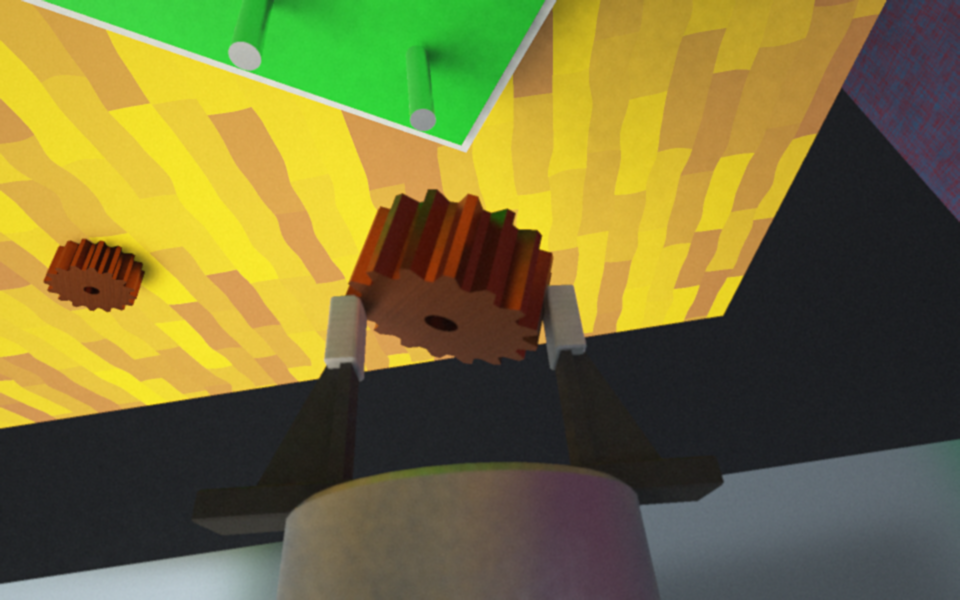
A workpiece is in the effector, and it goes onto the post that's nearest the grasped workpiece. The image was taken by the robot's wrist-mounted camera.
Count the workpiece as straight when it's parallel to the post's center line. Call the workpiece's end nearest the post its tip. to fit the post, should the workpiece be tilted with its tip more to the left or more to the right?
left

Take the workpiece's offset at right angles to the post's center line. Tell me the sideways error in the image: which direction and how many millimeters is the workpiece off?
Right, 7.2 mm

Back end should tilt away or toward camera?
toward

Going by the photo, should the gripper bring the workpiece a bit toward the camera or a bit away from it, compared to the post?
A bit toward the camera, 0.8 mm.
